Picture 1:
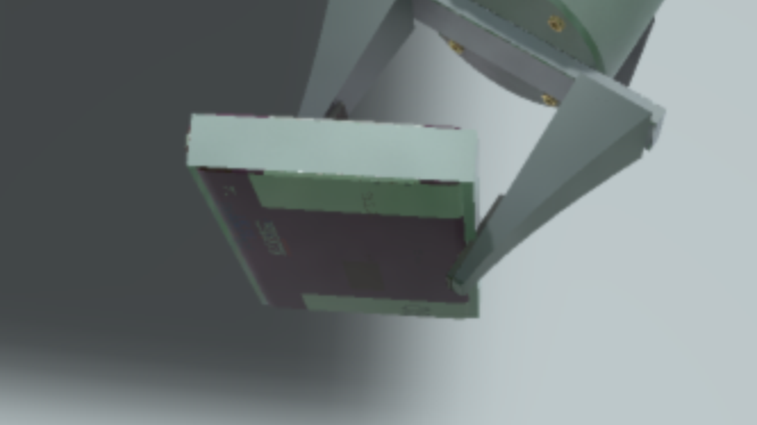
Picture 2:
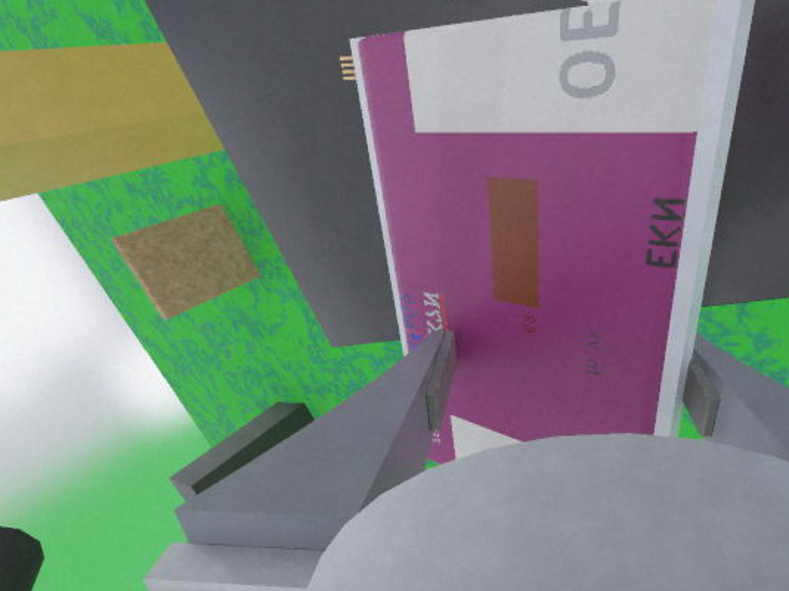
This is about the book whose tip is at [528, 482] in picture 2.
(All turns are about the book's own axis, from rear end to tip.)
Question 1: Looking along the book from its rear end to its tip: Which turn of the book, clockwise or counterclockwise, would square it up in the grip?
Counterclockwise
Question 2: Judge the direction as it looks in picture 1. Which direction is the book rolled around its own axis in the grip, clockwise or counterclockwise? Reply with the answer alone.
Counterclockwise
